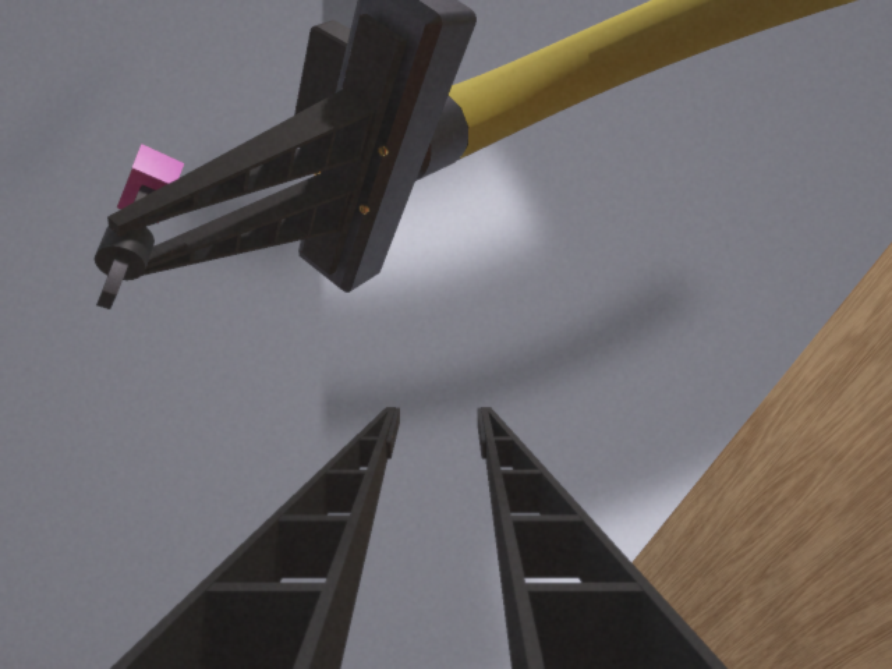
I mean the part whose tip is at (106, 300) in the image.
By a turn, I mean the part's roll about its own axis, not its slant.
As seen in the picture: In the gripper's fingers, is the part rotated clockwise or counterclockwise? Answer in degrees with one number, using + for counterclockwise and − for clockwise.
-16
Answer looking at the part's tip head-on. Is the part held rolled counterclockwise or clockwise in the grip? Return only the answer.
Clockwise
